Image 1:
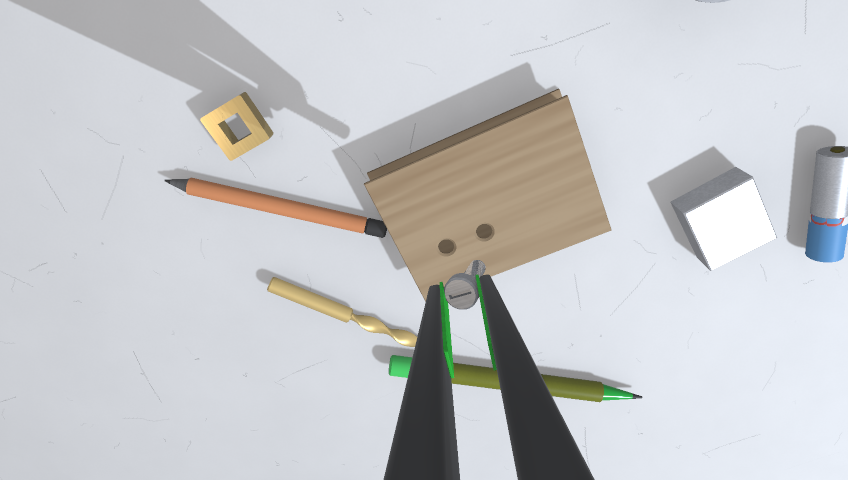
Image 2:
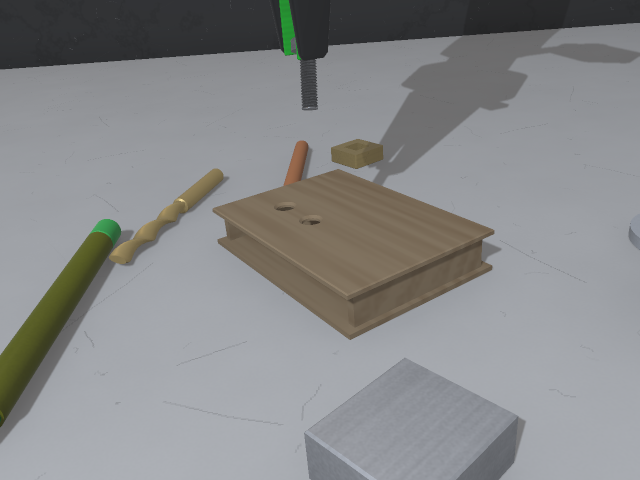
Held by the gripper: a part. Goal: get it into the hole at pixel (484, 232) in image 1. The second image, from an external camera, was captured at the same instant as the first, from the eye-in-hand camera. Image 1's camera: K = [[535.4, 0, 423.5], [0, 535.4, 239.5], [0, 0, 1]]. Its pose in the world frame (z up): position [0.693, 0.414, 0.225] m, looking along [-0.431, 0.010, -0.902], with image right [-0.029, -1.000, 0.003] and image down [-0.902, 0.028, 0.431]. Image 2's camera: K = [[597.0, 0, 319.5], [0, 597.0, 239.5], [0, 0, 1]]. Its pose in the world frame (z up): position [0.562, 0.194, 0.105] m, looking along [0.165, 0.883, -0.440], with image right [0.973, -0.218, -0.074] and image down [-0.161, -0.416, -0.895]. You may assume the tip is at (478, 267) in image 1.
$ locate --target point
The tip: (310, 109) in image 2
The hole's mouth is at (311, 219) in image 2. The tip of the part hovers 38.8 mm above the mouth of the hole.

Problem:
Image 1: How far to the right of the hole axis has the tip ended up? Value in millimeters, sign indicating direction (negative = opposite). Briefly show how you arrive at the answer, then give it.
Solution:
Tip at (478, 267), hole at (484, 232)
Gap along the axis ≈ 38.8 mm
Pushed straight in, it lands at (469, 223)
Its miss has a component of 12.7 px left
Scale that way ≈ 2.35 px/mm
Offset = 12.7 / 2.35 = 5.4 mm
Answer: -5.4
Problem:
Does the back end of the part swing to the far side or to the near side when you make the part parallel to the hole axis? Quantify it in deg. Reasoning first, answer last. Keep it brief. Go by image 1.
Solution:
Tip at (478, 267)
20 mm back along its center line: (463, 289)
If it were straight, that would be at (483, 296)
The difference has a component of 9.0 px to the near side
At about 2.62 px/mm, that's 9.0 / 2.62 = 3.4 mm
Its back end leans asin(3.4 / 20) = 10° that way, so its tip points to the far side
Answer: 10 degrees to the far side
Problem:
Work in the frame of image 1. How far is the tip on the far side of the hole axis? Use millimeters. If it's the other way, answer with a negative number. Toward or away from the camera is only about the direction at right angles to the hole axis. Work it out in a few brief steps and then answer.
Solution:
Image 1: tip at (478, 267), hole at (484, 232)
Image 2: tip at (310, 109), hole at (311, 219)
Let g be the gap along the axis, d the offset away from image 1's camera, and s the offset to the right in image 1
s ≈ -5.4 mm
In image 1 it looks 11.7 mm out along the axis: 0.43 g + 0.9 d + 0.02 s = 11.7
In image 2 it looks 38.3 mm out along the axis: 0.91 g - 0.15 d - 0.38 s = 38.3
Solving: g = 38.9 mm, d = -5.5 mm
Answer: -5.5
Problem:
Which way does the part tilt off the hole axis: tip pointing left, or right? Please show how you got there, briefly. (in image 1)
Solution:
Tip at (478, 267)
20 mm back along its center line: (463, 289)
If it were straight, that would be at (483, 296)
The difference has a component of 18.3 px left
At about 3.06 px/mm, that's 18.3 / 3.06 = 6.0 mm
Its back end leans asin(6.0 / 20) = 17° that way, so its tip points right
Answer: right
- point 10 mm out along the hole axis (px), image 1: (486, 242)
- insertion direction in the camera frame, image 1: [0.00, -0.43, 0.90]
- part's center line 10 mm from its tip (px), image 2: (308, 80)
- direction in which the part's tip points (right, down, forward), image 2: [0.04, 0.99, 0.10]
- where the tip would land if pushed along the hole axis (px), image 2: (318, 211)
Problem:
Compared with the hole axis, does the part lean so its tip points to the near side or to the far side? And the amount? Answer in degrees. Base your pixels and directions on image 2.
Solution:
20 degrees to the near side
